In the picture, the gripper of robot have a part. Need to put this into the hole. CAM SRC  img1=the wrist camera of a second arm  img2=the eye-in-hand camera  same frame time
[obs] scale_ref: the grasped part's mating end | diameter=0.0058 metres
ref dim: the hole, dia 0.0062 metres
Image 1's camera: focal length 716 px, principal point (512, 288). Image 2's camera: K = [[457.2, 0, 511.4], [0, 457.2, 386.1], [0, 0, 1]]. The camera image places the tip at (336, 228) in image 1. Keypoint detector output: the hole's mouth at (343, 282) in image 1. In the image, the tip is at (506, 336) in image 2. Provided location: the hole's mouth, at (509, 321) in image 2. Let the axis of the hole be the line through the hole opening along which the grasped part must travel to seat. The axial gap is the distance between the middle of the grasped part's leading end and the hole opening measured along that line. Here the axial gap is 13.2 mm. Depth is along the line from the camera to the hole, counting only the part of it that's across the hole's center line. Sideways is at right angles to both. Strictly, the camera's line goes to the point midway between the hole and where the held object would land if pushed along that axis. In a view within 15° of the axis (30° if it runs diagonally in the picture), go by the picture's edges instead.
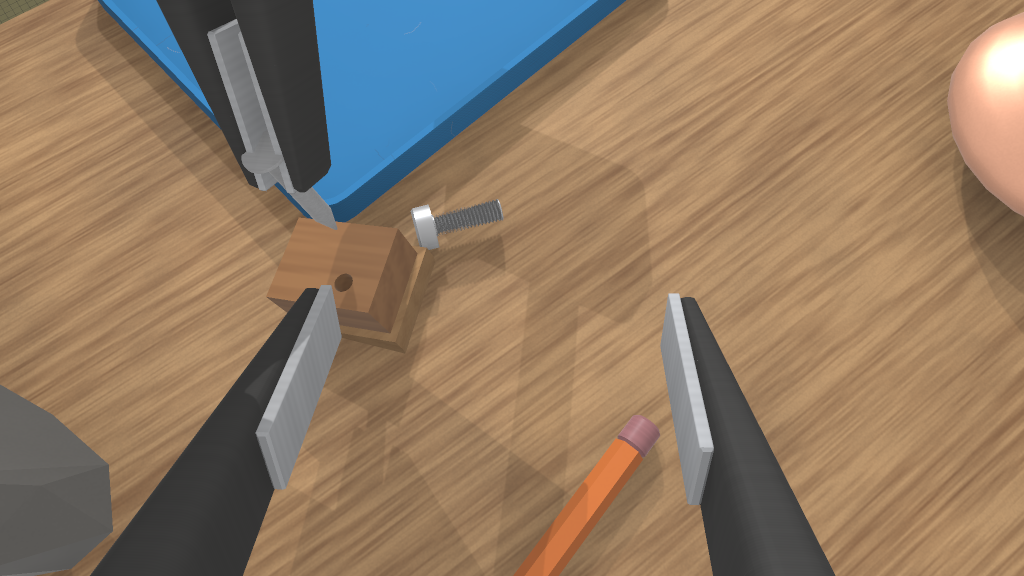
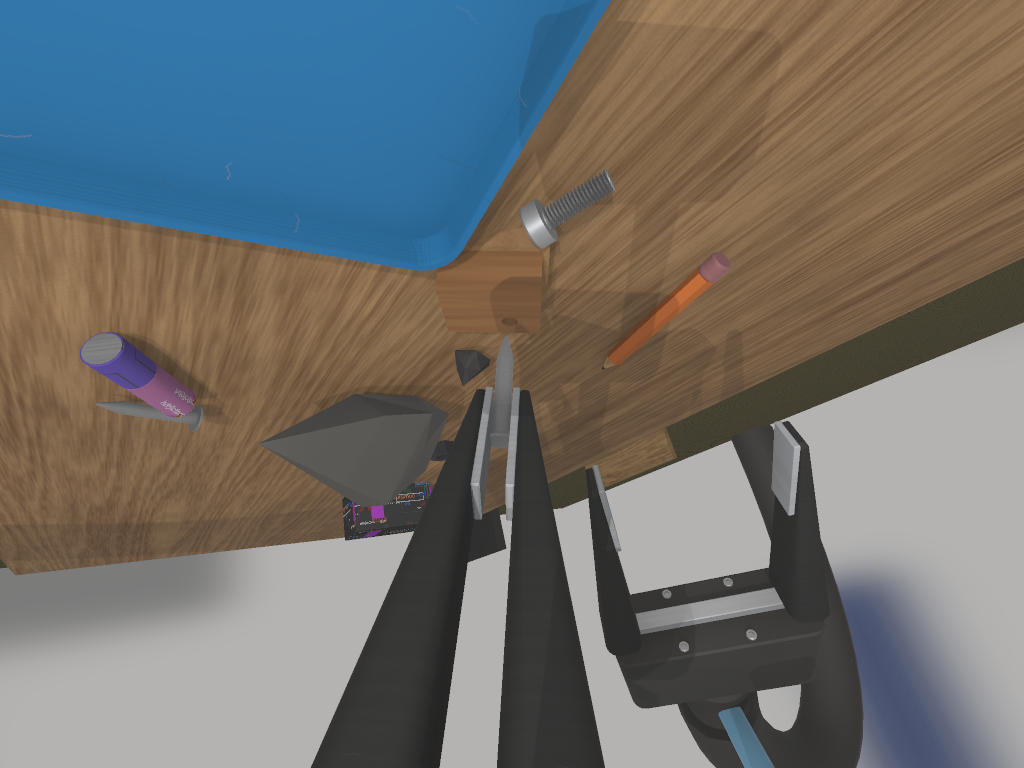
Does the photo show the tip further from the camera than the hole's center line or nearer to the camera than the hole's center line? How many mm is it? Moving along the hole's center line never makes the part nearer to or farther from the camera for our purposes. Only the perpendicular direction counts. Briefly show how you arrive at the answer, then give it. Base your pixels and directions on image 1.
Image 1: tip at (336, 228), hole at (343, 282)
Image 2: tip at (506, 336), hole at (509, 321)
Let g be the gap along the axis, d the offset away from image 1's camera, and s the offset to the right in image 1
s ≈ 9.9 mm
In image 1 it looks 12.7 mm out along the axis: 0.62 g + 0.79 d - 0.03 s = 12.7
In image 2 it looks 5.1 mm out along the axis: 0.85 g - 0.25 d - 0.46 s = 5.1
Solving: g = 13.2 mm, d = 6.1 mm
So: 6.1 mm further
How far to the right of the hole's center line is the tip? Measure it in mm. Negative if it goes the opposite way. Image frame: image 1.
9.9
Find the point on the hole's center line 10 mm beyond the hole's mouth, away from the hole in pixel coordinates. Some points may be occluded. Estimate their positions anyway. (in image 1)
(328, 268)
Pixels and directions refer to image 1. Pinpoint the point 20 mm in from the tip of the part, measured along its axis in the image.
(302, 192)
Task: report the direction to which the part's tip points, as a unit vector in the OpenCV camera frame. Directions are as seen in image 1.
[0.25, 0.43, 0.87]
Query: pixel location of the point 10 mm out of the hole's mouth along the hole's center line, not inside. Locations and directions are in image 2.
(508, 344)
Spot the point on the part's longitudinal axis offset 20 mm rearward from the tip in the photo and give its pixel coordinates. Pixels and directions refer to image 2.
(503, 387)
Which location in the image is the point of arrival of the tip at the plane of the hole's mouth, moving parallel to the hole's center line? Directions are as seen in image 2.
(508, 304)
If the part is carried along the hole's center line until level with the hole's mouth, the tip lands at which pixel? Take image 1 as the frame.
(355, 249)
